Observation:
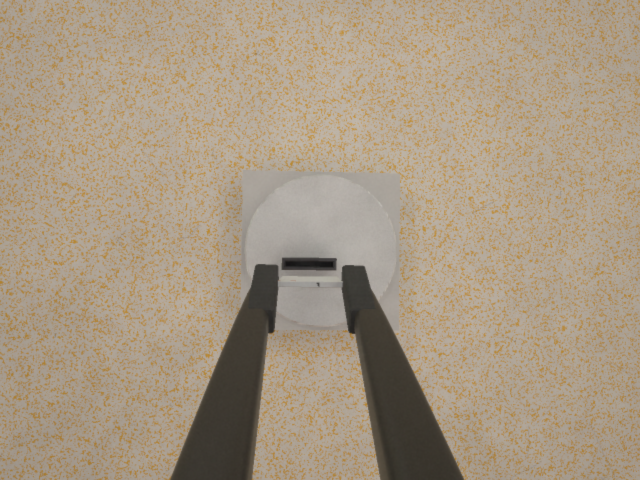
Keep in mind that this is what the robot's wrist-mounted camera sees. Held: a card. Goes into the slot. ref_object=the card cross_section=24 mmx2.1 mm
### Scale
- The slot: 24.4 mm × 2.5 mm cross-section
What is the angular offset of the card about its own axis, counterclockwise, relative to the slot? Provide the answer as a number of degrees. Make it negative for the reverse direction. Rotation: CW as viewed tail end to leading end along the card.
0
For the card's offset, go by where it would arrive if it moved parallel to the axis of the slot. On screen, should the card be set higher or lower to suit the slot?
higher
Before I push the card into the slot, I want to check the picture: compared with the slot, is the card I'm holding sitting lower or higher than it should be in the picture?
lower
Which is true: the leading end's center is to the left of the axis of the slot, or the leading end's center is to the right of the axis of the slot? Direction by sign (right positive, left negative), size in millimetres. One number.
-1
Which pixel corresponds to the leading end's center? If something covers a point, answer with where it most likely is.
[309, 278]
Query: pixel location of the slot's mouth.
[309, 264]
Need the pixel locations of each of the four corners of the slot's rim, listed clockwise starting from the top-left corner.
[285, 261], [333, 261], [333, 266], [285, 266]
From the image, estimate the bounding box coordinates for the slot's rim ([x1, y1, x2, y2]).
[285, 261, 333, 266]
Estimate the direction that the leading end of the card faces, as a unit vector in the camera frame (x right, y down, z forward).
[-0.03, 0.02, 1.00]
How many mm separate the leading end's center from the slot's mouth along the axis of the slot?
Hard to tell when looking along the axis: probably 19 to 42 mm. A side view would help.
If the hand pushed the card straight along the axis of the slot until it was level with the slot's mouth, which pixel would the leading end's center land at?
[308, 274]
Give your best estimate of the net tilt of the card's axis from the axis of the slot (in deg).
1
